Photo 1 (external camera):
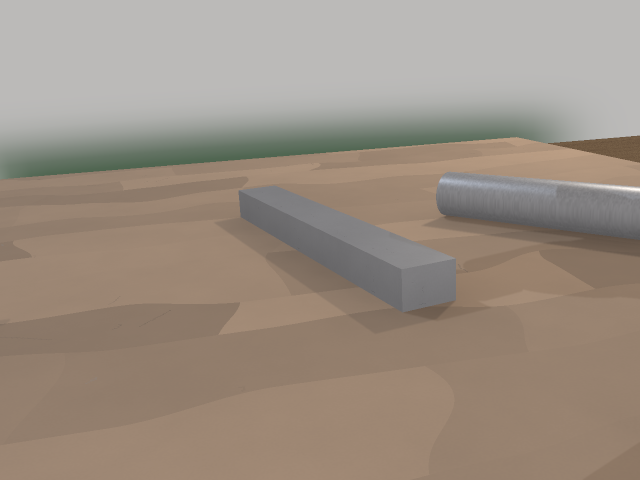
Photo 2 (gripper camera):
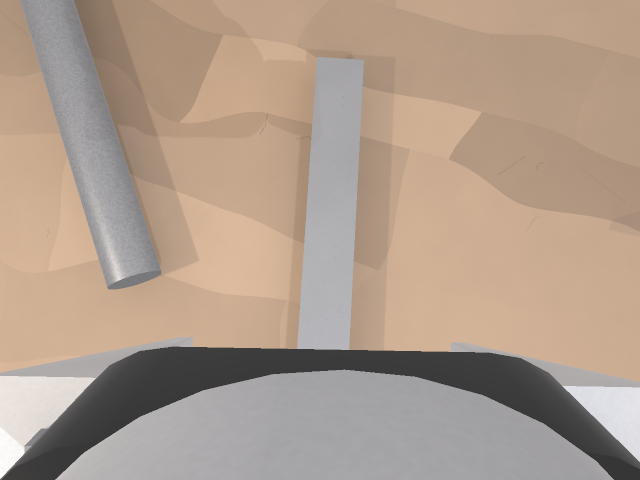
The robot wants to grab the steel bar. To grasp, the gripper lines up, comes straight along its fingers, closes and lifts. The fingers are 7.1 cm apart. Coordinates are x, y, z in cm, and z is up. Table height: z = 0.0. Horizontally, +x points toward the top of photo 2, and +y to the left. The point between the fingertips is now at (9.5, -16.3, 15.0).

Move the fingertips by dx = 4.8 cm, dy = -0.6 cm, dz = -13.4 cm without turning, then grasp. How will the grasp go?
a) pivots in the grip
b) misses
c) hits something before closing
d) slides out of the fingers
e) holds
e

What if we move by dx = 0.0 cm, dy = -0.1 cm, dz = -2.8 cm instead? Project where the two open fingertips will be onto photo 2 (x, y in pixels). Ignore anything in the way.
(215, 339) and (430, 343)

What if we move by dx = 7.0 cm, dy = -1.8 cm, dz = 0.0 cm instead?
(261, 103) and (499, 109)

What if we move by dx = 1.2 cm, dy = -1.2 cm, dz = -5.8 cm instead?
(258, 307) and (438, 310)

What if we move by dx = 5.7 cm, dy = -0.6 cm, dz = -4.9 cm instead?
(243, 189) and (425, 193)
